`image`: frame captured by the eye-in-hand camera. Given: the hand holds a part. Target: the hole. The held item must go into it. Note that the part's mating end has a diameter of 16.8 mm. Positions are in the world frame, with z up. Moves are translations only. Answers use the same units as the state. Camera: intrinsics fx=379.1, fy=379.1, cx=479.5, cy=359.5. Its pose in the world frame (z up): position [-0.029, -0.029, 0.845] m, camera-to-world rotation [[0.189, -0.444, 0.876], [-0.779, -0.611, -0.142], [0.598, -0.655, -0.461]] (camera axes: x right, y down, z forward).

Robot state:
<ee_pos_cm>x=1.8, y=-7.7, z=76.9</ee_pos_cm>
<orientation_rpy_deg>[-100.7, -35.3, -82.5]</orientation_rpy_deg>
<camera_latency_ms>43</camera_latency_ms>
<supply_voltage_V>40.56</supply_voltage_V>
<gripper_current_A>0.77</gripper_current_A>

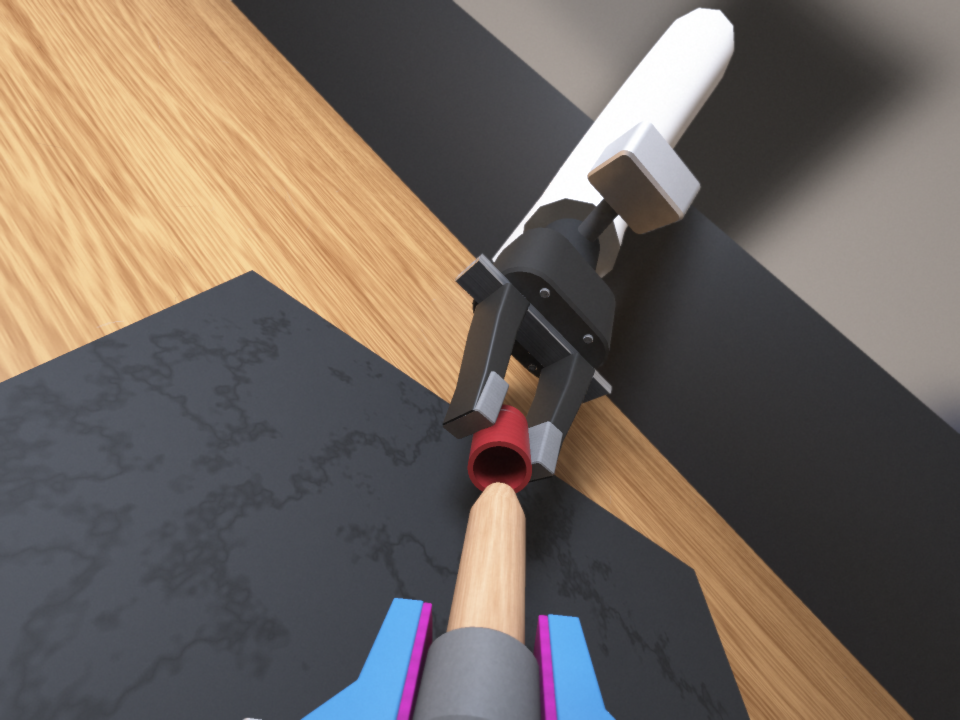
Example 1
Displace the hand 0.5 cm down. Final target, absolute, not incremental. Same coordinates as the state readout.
x=1.8, y=-7.7, z=76.4
